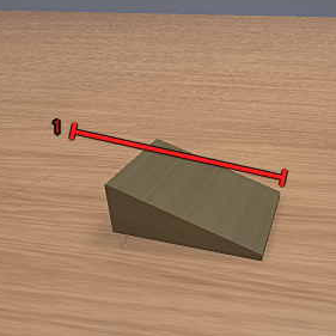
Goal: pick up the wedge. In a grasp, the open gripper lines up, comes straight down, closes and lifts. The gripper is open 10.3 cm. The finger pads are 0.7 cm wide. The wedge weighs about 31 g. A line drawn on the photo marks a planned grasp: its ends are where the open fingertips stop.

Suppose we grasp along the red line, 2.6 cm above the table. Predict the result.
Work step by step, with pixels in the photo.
Open fingertips: [73, 131] and [283, 177]
Way in: clear.
Between the pads: nothing. They close 0.4 cm short of it.
Answer: The fingers miss it, and close on air.
